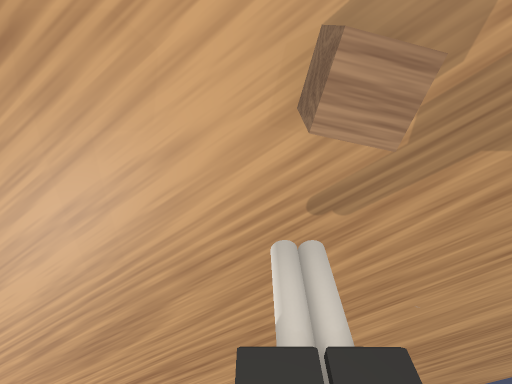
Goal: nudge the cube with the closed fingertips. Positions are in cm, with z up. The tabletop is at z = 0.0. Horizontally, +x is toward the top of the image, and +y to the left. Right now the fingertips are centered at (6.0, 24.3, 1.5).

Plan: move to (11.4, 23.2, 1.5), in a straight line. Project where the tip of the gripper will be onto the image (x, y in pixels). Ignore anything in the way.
(347, 121)

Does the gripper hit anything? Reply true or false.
true
